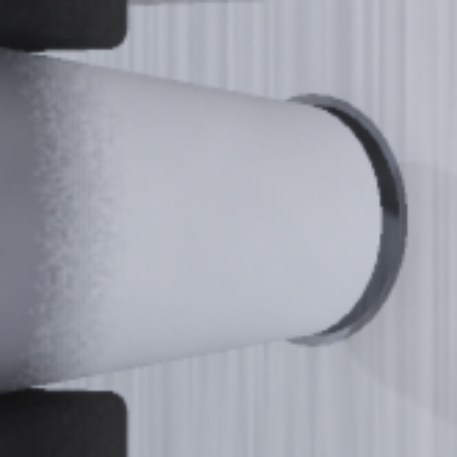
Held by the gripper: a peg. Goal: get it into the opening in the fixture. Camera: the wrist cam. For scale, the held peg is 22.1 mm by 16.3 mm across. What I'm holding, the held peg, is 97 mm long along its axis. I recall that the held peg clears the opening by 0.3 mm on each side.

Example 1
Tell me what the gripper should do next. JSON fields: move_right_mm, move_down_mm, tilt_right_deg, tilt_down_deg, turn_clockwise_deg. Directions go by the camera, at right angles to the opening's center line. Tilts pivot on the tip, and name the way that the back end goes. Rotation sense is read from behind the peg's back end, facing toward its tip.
{"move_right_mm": 0.0, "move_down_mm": 0.0, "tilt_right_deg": 0, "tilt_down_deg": 0, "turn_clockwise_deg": 0}

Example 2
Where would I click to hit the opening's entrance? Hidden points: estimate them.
(311, 220)

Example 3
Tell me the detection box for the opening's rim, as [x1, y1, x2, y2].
[229, 105, 396, 335]

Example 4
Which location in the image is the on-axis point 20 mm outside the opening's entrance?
(253, 220)

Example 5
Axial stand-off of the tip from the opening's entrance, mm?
Can't tell exactly when looking along the axis: about 1 to 24 mm. A look from the side would settle it.

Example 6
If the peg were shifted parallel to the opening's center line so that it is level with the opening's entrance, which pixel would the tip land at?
(311, 220)

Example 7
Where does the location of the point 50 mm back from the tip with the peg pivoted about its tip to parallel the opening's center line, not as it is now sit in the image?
(122, 220)
